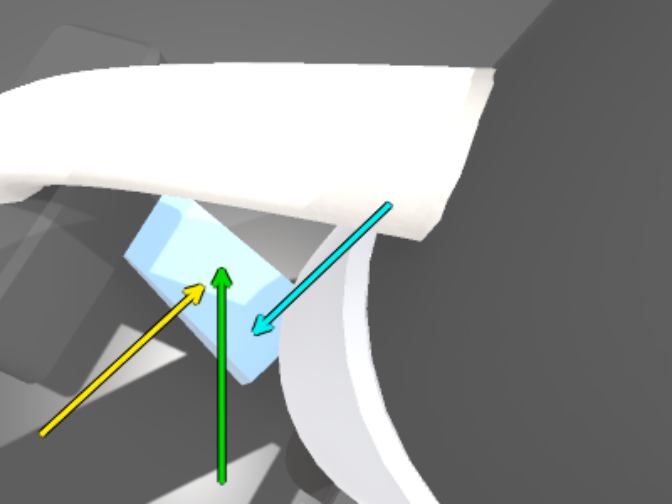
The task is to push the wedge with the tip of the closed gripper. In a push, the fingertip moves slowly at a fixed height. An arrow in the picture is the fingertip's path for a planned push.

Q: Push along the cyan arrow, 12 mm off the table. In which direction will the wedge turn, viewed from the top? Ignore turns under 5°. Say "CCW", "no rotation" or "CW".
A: CW
